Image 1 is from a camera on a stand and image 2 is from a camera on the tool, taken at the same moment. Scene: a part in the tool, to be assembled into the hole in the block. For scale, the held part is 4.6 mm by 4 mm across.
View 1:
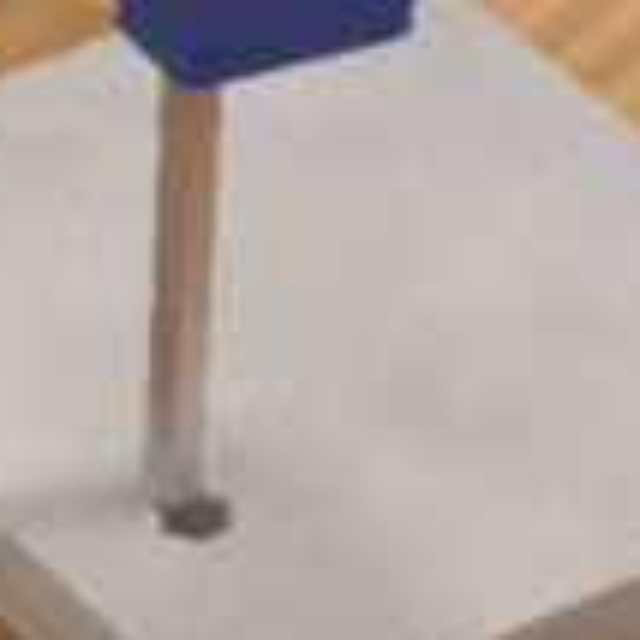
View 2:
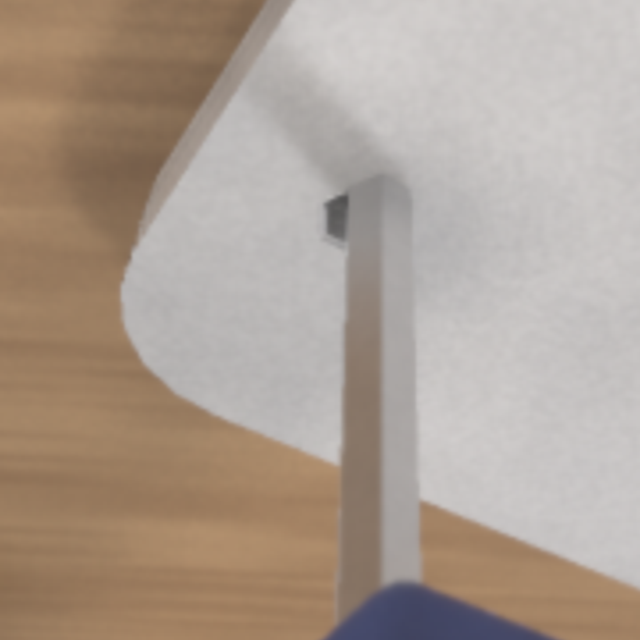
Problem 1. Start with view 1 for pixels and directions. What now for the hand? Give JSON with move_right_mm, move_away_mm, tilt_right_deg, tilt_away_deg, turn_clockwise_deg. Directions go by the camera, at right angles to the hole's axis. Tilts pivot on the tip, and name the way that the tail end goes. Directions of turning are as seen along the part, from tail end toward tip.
{"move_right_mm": 1.6, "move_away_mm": -2.2, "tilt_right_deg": -2, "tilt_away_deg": -4, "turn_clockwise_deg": -5}
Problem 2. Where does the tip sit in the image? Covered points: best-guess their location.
[172, 491]
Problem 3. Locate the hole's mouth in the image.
[195, 514]
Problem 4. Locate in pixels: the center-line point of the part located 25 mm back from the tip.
[187, 177]
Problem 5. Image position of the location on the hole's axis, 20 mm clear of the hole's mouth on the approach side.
[197, 275]
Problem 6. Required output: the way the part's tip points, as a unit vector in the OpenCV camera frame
[-0.01, 0.75, 0.66]
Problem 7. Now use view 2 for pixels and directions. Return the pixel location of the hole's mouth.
[359, 222]
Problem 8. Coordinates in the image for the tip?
[379, 198]
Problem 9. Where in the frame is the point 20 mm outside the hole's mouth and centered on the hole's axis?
[329, 455]
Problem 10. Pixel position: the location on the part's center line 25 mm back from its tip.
[378, 505]
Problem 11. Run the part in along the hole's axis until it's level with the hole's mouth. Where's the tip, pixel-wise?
[379, 195]
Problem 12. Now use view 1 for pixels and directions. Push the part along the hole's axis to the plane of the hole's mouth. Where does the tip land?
[172, 494]
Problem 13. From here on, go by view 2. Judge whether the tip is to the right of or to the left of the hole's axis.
Right
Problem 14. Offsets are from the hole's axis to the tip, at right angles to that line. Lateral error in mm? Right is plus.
1.1 mm
